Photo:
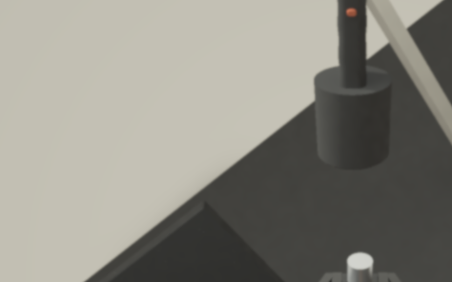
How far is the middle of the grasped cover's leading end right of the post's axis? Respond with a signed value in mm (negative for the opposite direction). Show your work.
Leading end at [353, 152], post at [360, 261]
Gap along the axis ≈ 23.1 mm
Pushed straight on, it lands at [354, 246]
Its miss has a component of 5.7 px left
Scale that way ≈ 4.63 px/mm
Offset = 5.7 / 4.63 = 1.2 mm
So: -1.2

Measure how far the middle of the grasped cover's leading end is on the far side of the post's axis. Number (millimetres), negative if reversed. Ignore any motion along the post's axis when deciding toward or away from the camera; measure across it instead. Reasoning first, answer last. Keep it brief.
Leading end at [353, 152], post at [360, 261]
Gap along the axis ≈ 23.1 mm
Pushed straight on, it lands at [354, 246]
Its miss has a component of 14.1 px away from the camera
Scale that way ≈ 2.94 px/mm
Offset = 14.1 / 2.94 = 4.8 mm
So: 4.8

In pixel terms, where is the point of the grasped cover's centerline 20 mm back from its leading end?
[352, 43]

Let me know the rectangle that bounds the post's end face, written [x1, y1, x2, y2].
[347, 253, 372, 269]

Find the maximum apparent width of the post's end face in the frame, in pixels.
25 px

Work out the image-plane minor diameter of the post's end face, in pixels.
16 px

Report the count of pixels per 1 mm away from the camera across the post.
3.0

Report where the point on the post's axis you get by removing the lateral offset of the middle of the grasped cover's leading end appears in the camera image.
[360, 165]

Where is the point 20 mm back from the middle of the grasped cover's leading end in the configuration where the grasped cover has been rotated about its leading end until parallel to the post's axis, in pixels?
[352, 43]
